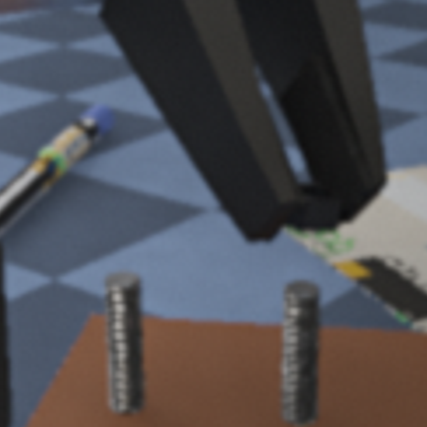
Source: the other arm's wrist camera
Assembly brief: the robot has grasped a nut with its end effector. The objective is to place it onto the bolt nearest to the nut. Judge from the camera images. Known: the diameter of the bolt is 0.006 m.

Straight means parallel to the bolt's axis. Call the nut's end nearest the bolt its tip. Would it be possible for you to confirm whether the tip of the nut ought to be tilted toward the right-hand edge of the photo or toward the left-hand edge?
It ought to be tilted toward the right-hand edge.
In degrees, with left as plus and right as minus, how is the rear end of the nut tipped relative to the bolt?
-7°
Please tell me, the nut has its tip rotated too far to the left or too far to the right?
Too far to the left.
